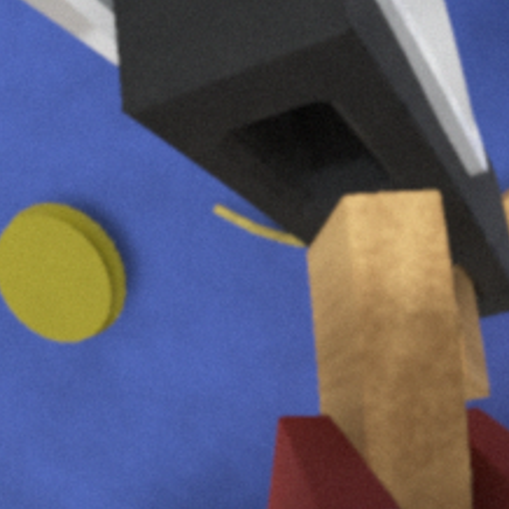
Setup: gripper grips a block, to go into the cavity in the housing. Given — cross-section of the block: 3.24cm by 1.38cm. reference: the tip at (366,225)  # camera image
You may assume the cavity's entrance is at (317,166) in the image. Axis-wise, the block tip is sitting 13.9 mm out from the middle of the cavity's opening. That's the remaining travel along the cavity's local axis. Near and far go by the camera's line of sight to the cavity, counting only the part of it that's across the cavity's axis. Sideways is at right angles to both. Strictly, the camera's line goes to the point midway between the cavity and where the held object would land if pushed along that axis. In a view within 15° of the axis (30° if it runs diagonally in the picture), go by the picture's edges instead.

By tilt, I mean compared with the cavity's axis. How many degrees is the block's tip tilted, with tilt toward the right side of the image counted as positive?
2°
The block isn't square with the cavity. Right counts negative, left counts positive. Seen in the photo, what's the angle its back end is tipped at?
2°
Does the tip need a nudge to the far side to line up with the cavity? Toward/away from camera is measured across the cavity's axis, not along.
Yes
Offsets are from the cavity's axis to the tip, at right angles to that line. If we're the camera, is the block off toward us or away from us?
toward us
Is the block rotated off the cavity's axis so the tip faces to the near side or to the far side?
Near side
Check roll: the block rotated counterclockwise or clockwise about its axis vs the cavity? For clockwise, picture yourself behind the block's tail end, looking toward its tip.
Clockwise
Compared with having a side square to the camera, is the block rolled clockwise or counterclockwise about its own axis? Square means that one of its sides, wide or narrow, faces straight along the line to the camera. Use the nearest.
Clockwise
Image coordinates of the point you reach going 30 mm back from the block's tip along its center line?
(386,429)
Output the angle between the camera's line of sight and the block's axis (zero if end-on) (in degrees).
76 deg
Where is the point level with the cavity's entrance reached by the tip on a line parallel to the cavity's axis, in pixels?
(351,142)
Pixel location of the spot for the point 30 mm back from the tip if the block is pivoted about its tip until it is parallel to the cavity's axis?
(395,426)
